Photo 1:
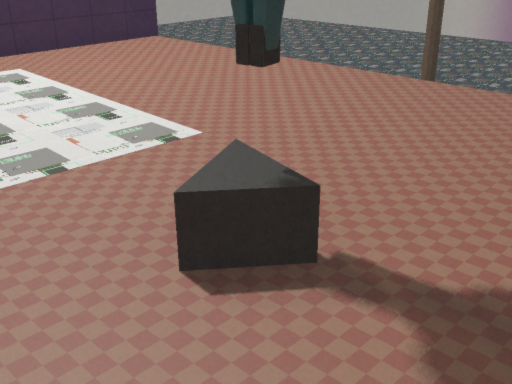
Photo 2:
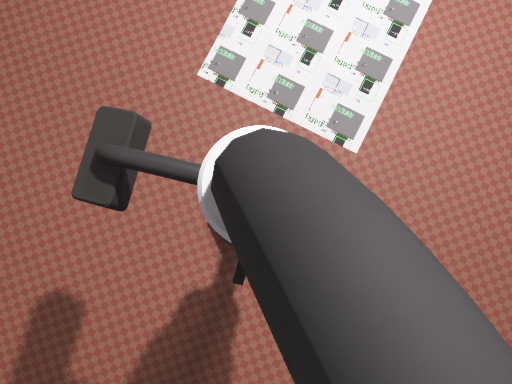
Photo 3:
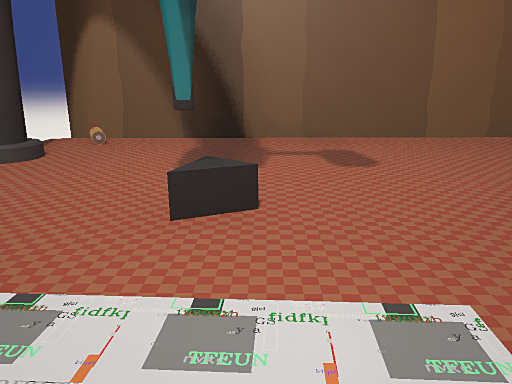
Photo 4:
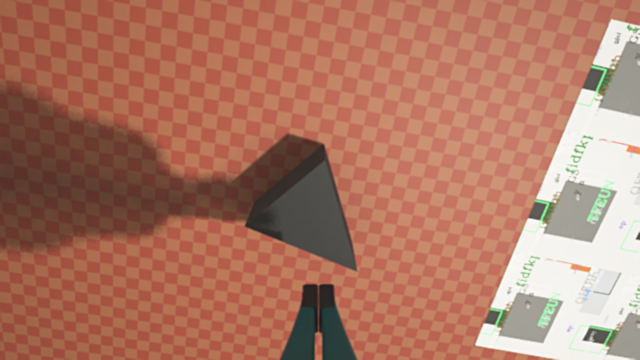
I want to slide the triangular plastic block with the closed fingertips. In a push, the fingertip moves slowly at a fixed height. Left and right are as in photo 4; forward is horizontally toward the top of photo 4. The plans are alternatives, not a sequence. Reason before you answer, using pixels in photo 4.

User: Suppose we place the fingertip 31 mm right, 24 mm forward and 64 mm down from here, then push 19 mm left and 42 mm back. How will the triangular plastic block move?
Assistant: Center of mass: (310, 208)
Path: (373, 192) to (338, 258)
Looking along the push, its line passes 30 mm left of the center of mass.
Pushing on the left turns it clockwise.
Answer: It slides, and turns clockwise by about 25° (seen from above).

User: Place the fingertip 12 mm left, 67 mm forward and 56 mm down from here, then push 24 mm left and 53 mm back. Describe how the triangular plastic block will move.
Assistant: Center of mass: (310, 208)
Path: (294, 118) to (252, 214)
Looking along the push, its line passes 28 mm right of the center of mass.
Pushing on the right turns it counterclockwise.
Answer: It slides, and turns counterclockwise by about 15° (seen from above).

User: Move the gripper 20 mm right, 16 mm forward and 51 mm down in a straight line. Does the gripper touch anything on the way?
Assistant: Path of the gripper's tip: (318, 296) to (355, 214)
Height above the table: 72 mm to 21 mm
After 44 mm, a finger hits the triangular plastic block at (336, 220).
Answer: Yes
